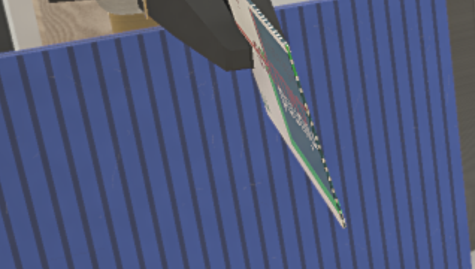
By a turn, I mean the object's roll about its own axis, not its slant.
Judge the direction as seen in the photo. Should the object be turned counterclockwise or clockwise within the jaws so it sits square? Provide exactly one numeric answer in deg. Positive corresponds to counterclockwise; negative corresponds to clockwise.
-12
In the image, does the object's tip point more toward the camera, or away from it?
Toward
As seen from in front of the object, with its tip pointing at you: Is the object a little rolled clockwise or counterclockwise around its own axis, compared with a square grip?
Counterclockwise
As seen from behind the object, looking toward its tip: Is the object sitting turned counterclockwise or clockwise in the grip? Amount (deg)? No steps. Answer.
12 degrees clockwise
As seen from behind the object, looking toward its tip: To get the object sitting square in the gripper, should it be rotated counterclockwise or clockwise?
Counterclockwise
